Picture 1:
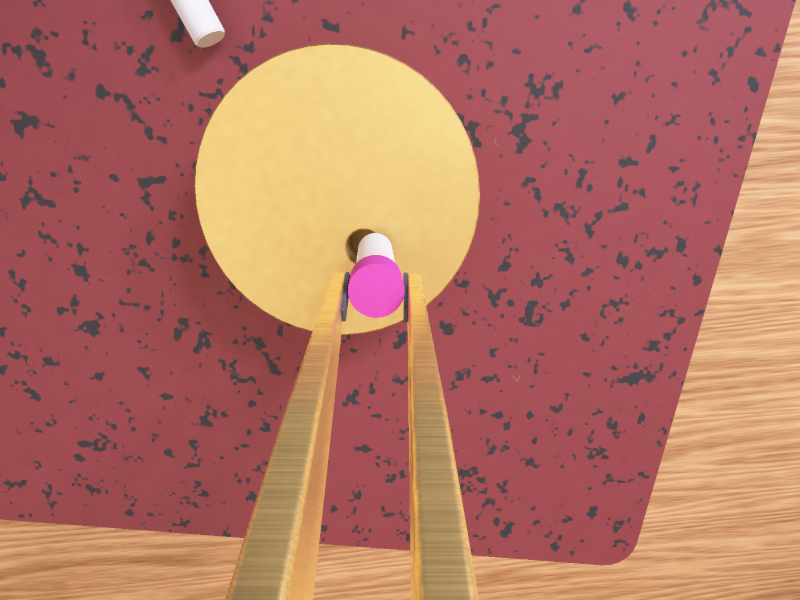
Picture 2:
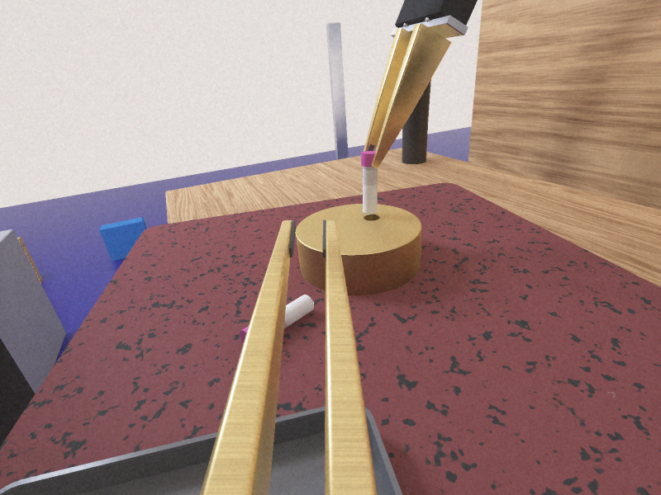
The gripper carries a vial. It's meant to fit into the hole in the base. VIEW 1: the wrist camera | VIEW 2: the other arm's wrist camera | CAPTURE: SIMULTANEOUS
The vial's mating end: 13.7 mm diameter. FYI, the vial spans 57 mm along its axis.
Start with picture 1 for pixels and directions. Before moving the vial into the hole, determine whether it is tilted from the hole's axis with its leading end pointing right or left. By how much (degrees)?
Left, 2°
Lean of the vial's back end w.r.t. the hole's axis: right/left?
Right
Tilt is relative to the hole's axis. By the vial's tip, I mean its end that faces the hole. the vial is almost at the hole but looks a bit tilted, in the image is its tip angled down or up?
its tip is angled up.
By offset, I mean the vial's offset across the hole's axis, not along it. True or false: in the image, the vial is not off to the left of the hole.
True
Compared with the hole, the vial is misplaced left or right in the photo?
Right
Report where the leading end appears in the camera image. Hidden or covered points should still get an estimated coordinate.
(375, 249)
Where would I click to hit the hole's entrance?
(363, 247)
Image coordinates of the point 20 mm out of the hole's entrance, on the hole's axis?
(360, 255)
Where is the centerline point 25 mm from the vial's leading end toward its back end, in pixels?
(375, 264)
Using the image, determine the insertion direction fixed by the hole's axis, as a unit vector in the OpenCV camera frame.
[-0.02, -0.26, 0.97]
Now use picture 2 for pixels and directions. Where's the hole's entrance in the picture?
(371, 217)
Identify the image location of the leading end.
(369, 212)
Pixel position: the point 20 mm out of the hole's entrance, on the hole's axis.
(371, 197)
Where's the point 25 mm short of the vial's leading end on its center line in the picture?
(370, 186)
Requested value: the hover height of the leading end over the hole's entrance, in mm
3.6 mm
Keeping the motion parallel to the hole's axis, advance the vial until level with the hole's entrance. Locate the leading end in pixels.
(369, 215)
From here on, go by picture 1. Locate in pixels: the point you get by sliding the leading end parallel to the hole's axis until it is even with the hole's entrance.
(375, 248)
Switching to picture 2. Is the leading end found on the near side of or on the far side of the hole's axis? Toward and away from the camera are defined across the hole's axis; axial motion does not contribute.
Far side
